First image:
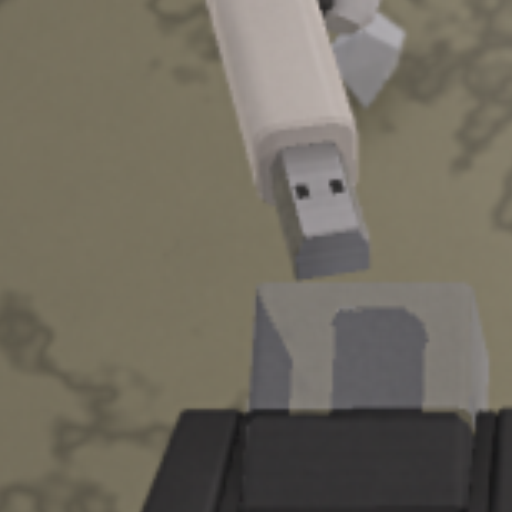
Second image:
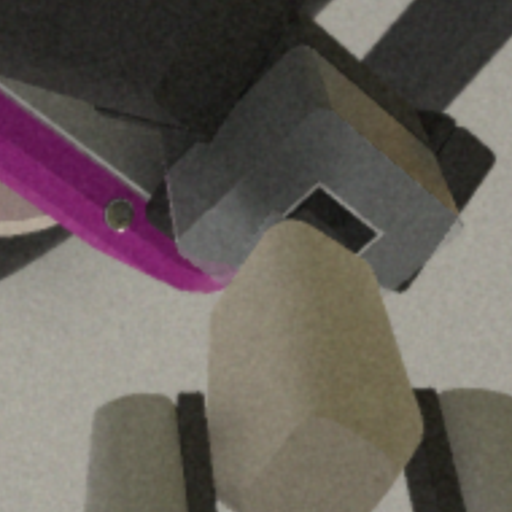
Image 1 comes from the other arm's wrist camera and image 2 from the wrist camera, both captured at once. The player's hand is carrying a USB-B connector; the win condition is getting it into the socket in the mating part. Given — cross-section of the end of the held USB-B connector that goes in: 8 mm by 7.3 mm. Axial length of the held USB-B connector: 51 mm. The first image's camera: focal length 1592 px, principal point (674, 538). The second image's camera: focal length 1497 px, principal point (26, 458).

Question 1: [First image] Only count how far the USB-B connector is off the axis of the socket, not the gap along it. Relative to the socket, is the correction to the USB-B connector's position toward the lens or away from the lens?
Away from the lens
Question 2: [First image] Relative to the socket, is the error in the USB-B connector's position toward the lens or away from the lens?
Toward the lens
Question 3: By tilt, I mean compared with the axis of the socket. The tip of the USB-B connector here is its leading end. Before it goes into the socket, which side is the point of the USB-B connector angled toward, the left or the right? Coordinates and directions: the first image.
It's angled toward the right.
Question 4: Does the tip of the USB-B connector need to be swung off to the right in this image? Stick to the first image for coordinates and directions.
No.
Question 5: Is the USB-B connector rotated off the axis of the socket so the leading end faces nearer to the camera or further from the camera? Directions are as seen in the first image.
Nearer
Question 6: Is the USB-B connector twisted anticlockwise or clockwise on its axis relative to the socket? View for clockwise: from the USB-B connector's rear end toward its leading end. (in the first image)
Anticlockwise
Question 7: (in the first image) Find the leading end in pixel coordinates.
(332, 254)
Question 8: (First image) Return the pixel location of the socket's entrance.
(378, 326)
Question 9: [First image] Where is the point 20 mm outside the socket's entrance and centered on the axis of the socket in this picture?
(385, 153)
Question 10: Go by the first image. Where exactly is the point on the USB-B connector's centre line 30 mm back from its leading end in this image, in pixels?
(272, 42)
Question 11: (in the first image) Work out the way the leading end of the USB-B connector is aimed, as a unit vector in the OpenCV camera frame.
[0.31, 0.86, -0.41]
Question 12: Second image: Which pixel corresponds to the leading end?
(285, 263)
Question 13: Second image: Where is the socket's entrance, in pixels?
(319, 236)
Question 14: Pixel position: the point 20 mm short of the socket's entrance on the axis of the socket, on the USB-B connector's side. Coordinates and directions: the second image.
(354, 361)
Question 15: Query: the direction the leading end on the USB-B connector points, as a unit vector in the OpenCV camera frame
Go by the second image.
[0.12, -0.39, 0.91]
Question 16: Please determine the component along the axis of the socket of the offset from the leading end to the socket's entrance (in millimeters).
7.4 mm
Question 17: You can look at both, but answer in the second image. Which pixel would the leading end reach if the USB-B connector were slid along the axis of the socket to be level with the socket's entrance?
(274, 221)
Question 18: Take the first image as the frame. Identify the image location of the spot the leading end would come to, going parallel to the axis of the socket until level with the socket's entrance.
(329, 320)
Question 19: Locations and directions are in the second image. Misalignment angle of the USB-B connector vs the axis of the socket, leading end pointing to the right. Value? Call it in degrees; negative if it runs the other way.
1
